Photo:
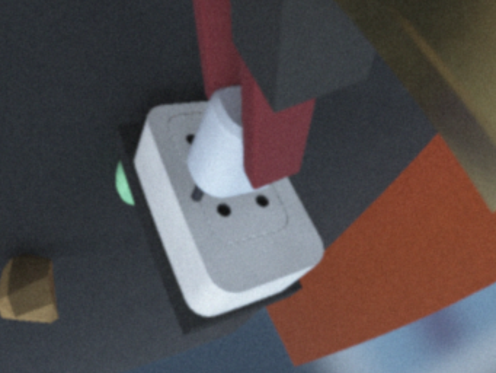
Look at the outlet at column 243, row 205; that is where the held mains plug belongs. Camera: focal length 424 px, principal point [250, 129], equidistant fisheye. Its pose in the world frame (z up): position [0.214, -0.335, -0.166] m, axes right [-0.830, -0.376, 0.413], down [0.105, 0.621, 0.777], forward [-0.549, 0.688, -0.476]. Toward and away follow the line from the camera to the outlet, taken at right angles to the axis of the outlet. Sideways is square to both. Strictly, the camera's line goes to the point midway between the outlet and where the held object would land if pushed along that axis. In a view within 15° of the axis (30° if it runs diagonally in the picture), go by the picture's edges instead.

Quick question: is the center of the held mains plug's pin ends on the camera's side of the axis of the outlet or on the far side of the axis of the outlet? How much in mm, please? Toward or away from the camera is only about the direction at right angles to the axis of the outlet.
camera's side, 7.3 mm
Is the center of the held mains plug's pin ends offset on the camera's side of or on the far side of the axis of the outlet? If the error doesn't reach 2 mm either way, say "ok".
camera's side
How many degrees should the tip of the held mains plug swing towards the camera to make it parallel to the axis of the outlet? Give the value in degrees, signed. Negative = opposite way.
-2
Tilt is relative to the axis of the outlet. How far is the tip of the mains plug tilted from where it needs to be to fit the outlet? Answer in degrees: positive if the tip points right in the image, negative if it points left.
+3°
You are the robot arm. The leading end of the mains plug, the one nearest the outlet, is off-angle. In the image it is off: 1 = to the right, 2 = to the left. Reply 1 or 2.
1
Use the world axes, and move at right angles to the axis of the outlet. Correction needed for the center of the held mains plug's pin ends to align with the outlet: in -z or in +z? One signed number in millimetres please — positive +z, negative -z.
4.9
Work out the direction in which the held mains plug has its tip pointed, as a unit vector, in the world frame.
[0.00, 1.00, 0.06]
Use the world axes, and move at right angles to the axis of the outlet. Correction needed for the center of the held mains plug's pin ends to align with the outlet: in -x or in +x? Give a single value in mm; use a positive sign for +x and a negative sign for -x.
-12.7
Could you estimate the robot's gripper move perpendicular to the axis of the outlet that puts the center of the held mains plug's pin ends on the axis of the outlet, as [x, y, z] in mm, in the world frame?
[-12.7, 0.0, 4.9]
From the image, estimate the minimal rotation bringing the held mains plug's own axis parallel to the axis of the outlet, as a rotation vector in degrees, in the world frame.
[-3, 0, 0]
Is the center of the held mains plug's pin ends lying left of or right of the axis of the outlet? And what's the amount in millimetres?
left, 11.5 mm
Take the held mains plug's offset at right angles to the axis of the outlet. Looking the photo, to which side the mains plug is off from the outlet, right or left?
Left
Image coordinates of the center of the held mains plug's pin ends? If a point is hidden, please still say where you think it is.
[217, 193]
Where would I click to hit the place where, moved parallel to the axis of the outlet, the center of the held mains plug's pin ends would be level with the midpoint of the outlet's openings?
[212, 201]
